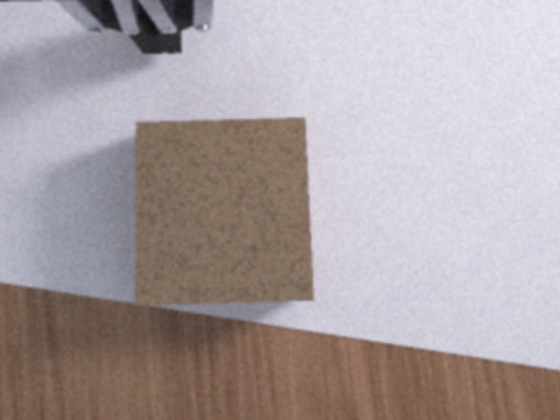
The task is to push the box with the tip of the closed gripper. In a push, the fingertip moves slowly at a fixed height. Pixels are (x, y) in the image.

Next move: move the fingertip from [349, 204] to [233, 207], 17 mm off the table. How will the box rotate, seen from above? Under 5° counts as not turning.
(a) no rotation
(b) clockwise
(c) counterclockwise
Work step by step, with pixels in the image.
In the image, it goes mostly left.
The center of mass is at [223, 210].
The push's line passes through the center of mass.
Pushing left, through the center of mass, slides it with almost no turn.
Answer: a
